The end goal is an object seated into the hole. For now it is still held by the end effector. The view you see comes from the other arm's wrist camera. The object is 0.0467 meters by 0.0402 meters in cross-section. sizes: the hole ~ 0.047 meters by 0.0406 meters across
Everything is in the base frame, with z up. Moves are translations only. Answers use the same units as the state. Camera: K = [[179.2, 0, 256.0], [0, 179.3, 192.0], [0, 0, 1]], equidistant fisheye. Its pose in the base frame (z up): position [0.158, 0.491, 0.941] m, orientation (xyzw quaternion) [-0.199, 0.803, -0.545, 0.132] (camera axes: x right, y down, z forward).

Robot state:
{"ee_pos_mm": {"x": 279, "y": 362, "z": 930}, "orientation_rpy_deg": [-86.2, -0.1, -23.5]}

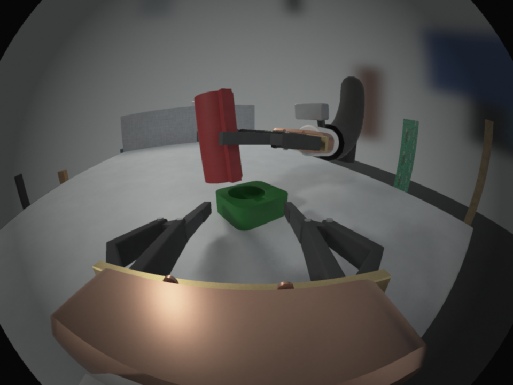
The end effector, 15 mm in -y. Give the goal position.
{"x": 279, "y": 347, "z": 930}
